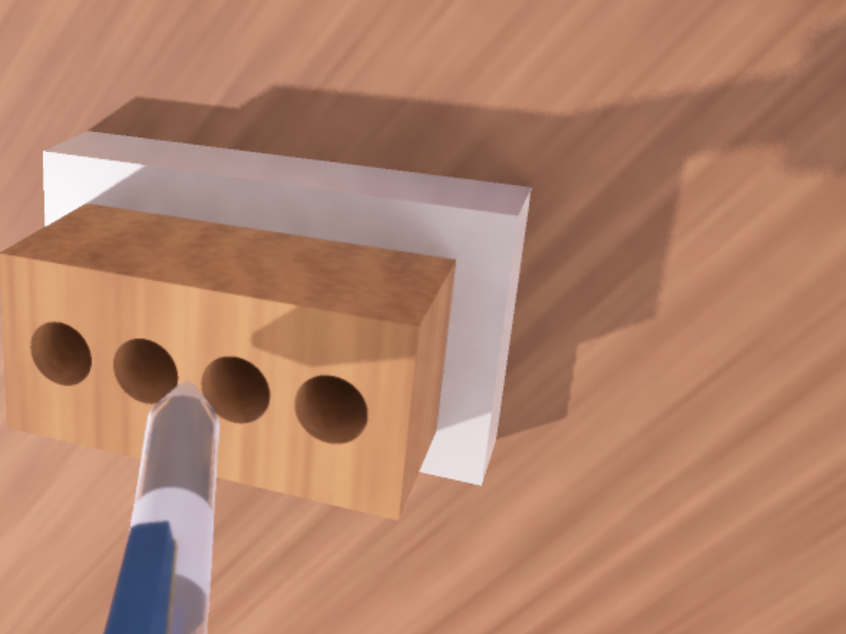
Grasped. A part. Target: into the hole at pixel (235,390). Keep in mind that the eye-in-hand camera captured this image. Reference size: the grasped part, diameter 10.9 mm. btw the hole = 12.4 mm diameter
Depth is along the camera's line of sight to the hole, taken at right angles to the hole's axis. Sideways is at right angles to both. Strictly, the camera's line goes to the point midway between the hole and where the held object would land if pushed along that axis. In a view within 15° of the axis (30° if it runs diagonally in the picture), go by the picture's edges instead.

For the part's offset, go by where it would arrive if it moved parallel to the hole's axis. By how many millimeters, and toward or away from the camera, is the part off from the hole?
1.6 mm toward the camera.

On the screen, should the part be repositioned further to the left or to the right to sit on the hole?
It should be repositioned further to the right.

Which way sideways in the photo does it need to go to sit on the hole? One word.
right

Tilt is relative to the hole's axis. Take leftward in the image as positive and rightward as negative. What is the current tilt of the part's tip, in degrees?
20°
